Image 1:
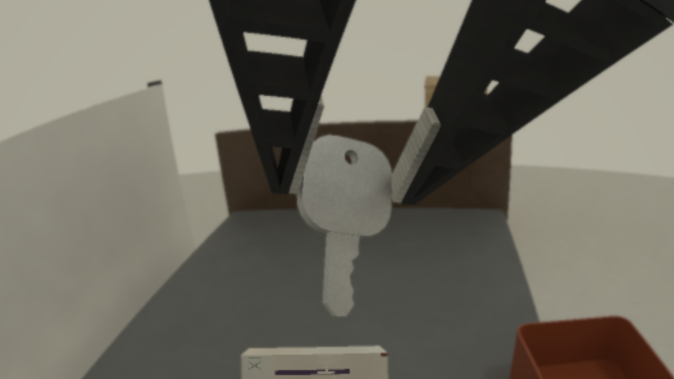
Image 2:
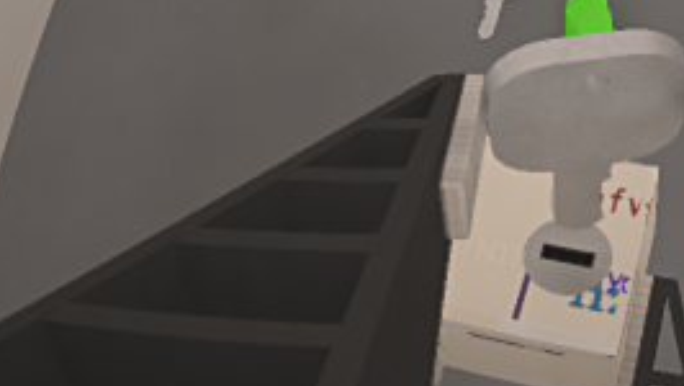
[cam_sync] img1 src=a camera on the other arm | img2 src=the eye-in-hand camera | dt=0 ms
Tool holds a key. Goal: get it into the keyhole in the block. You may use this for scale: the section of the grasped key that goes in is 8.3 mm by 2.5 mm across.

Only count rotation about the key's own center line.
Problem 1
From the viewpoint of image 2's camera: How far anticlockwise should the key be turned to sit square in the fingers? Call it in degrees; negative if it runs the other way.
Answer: -9
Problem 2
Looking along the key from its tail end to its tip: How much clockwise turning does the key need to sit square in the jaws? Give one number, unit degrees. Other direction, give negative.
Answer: 9
